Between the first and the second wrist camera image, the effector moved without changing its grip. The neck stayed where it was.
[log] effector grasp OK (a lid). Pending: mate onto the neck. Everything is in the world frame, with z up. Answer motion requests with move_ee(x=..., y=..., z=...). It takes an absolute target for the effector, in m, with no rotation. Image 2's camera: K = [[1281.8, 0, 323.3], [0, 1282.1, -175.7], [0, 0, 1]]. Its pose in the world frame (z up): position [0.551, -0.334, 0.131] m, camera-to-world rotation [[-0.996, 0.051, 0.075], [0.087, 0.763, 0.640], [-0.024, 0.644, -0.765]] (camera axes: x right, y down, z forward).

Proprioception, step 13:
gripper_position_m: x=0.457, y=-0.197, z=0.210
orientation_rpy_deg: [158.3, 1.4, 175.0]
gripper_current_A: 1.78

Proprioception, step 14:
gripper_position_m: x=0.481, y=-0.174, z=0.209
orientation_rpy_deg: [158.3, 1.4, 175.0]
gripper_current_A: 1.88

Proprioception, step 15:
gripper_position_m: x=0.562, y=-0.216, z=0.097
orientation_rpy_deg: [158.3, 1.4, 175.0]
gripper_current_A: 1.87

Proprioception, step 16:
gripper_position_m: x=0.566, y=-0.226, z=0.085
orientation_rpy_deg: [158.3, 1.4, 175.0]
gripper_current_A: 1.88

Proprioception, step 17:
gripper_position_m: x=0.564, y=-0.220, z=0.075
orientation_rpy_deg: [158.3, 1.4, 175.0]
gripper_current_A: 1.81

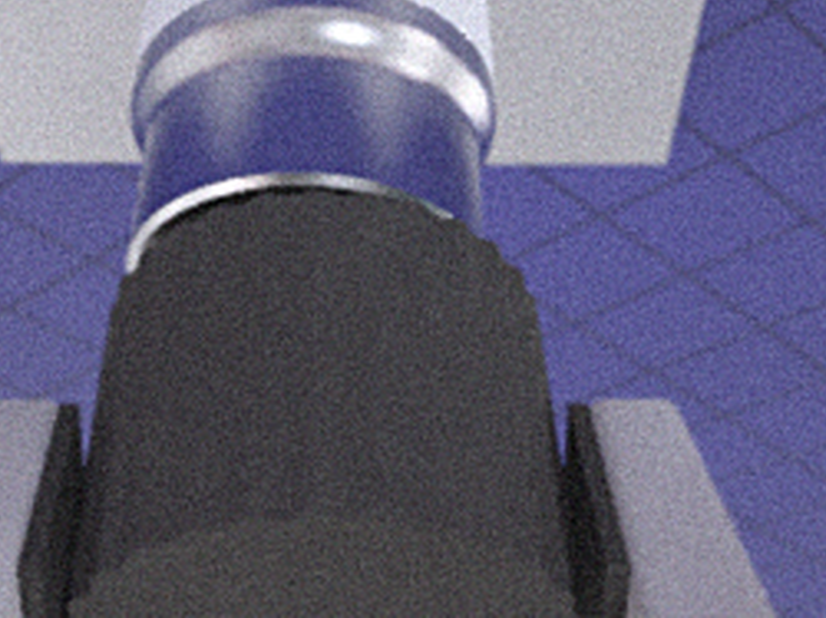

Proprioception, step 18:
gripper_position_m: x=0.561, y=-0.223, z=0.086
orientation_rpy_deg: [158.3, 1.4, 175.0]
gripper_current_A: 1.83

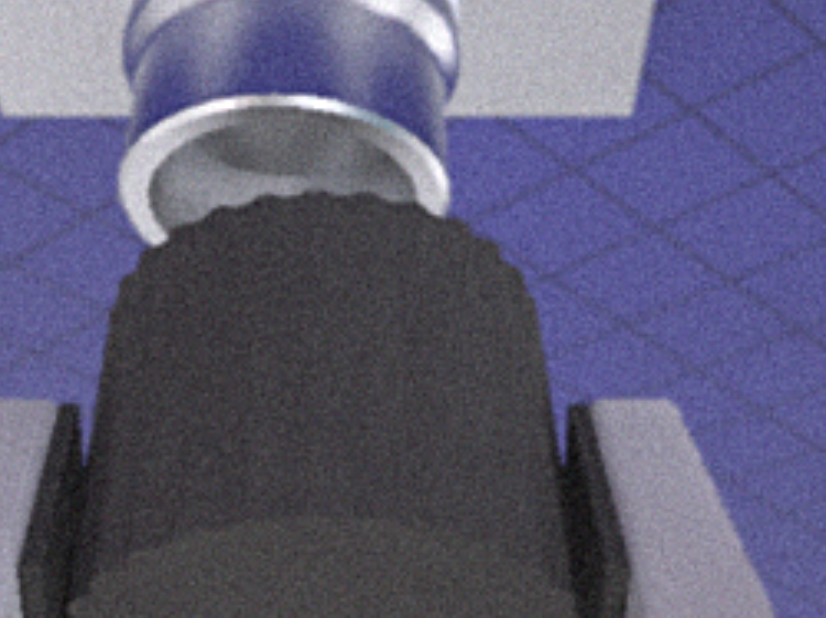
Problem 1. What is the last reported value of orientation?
[158.3, 1.4, 175.0]

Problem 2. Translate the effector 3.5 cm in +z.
move_ee(x=0.561, y=-0.223, z=0.121)
